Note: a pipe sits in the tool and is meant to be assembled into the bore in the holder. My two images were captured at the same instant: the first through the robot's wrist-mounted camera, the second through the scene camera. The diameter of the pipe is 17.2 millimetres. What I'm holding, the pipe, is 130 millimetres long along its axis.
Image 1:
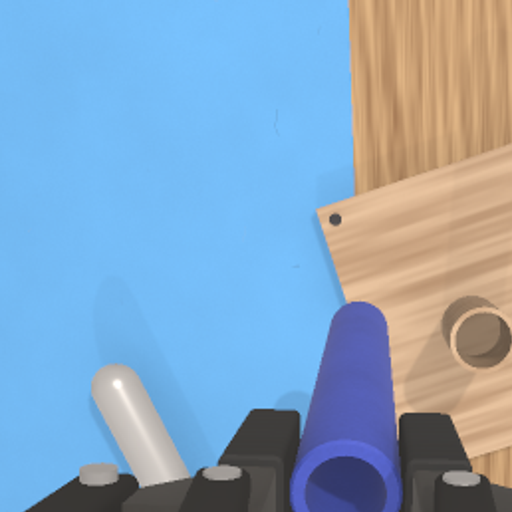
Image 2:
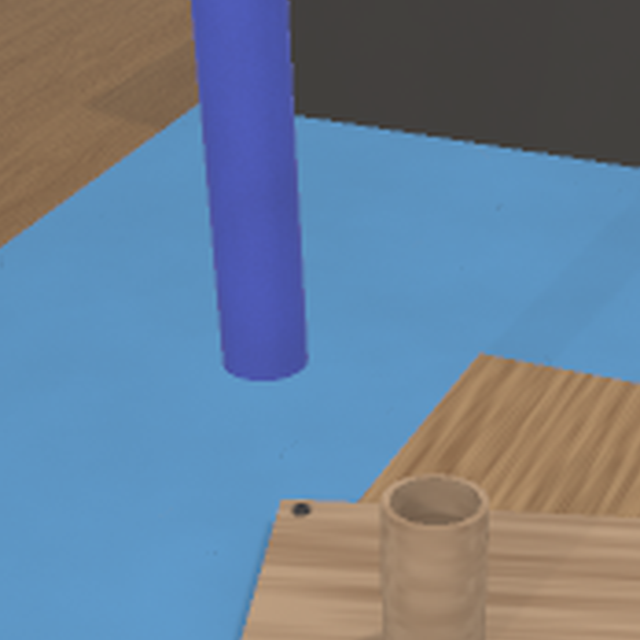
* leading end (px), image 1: (358, 329)
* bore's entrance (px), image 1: (483, 340)
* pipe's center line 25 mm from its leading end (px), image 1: (357, 347)
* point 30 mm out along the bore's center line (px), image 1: (497, 356)
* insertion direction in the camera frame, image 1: [0.00, -0.25, 0.97]
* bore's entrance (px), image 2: (435, 501)
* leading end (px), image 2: (265, 359)
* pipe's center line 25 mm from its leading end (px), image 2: (257, 245)
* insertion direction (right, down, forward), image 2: [-0.03, 0.81, 0.58]
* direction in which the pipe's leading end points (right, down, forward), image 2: [-0.01, 0.78, 0.62]
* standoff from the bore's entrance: 20 mm
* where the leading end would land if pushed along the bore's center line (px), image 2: (269, 446)
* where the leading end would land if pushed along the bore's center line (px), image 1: (359, 321)

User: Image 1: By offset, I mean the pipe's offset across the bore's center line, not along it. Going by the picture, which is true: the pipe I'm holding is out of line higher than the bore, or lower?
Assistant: higher

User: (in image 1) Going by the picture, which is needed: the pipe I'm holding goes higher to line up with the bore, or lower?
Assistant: lower

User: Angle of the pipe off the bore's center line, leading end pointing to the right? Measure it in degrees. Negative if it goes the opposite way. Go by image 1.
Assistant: 0

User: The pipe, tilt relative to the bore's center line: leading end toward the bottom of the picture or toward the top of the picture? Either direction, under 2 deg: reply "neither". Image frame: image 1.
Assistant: up

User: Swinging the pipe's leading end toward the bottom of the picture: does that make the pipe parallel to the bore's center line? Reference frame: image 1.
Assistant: yes

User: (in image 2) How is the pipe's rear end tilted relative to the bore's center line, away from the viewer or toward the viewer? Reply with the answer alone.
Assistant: toward

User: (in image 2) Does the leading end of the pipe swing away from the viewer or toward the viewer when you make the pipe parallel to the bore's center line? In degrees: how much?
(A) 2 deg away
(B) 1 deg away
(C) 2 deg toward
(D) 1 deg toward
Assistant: C
